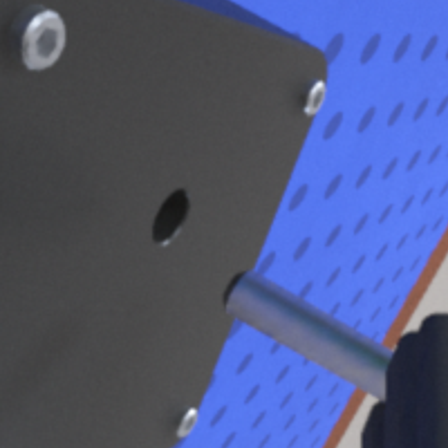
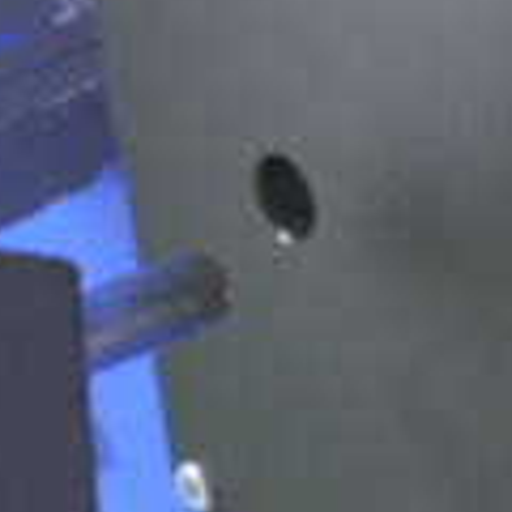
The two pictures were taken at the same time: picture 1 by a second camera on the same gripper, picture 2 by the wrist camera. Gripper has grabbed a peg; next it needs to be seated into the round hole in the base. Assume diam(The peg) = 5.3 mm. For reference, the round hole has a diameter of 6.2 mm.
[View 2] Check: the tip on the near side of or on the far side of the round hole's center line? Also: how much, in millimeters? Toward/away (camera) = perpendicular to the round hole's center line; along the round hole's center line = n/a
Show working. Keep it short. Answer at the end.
View 2: tip at (212, 283), round hole at (284, 198)
View 1: tip at (231, 286), round hole at (171, 217)
Let g be the gap along the axis, d the offset away from view 2's camera, and s the offset downward in view 2
s ≈ 3.2 mm
In view 2 it looks 6.5 mm out along the axis: 0.83 g + 0.55 d - 0.01 s = 6.5
In view 1 it looks 7.8 mm out along the axis: 0.92 g - 0.28 d - 0.29 s = 7.8
Solving: g = 9.0 mm, d = -1.7 mm
Answer: 1.7 mm to the near side
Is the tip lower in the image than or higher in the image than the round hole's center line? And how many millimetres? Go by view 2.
3.2 mm lower
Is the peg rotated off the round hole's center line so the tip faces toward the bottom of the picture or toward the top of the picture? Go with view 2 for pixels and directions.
down
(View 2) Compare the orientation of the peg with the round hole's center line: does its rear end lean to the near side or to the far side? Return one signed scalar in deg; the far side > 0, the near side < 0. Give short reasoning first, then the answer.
Tip at (212, 283)
10 mm back along its center line: (94, 331)
If it were straight, that would be at (89, 340)
The difference has a component of 7.8 px to the near side
At about 7.03 px/mm, that's 7.8 / 7.03 = 1.1 mm
Its rear end leans asin(1.1 / 10) = 6° that way, so its tip points to the far side
Answer: -6
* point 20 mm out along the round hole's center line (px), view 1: (345, 308)
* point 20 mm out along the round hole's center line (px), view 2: (43, 305)
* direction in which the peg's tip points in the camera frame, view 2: [0.78, -0.36, 0.52]
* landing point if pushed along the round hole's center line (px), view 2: (316, 235)
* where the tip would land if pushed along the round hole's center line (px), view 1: (152, 245)
